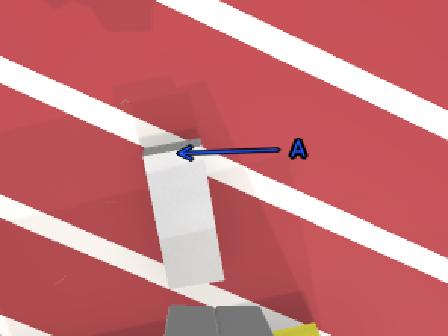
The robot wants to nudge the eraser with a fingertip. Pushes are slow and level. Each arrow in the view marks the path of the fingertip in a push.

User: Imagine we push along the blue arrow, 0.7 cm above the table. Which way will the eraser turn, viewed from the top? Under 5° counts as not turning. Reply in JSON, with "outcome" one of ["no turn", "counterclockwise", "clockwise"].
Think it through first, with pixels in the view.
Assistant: The push goes from (277, 149) to (178, 153).
In the view, it goes mostly left.
The center of mass is at (184, 214).
The push's line passes above the center of mass.
Pushing left, above the center of mass, turns it counterclockwise.
Answer: {"outcome": "counterclockwise"}
